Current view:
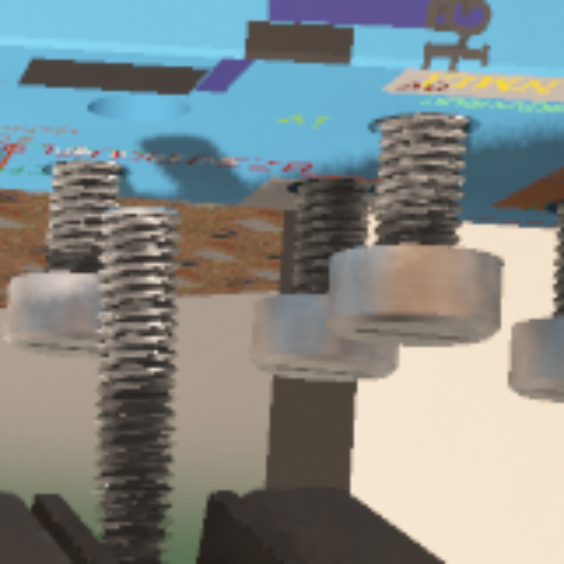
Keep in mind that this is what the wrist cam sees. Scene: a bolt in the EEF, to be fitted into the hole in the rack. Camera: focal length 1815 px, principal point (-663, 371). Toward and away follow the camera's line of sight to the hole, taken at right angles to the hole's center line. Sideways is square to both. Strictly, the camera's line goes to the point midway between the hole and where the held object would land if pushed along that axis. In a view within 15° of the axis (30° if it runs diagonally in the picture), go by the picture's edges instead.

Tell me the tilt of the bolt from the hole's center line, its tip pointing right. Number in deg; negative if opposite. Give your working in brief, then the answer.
Tip at (140, 213)
20 mm back along its center line: (134, 466)
If it were straight, that would be at (120, 465)
The difference has a component of 13.7 px right
At about 14.09 px/mm, that's 13.7 / 14.09 = 1.0 mm
Its back end leans asin(1.0 / 20) = 3° that way, so its tip points left
Final answer: -3
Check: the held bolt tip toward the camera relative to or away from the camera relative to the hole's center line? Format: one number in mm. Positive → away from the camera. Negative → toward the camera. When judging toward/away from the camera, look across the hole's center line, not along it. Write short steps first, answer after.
Tip at (140, 213), hole at (138, 107)
Gap along the axis ≈ 8.6 mm
Pushed straight in, it lands at (148, 107)
Its miss has a component of 0.9 px toward the camera
Scale that way ≈ 3.59 px/mm
Offset = 0.9 / 3.59 = 0.3 mm
Final answer: -0.3
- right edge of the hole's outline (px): (190, 108)
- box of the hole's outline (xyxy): [87, 94, 190, 121]
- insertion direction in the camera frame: [0.13, -0.99, 0.11]
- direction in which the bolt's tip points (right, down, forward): [0.07, -0.99, 0.11]
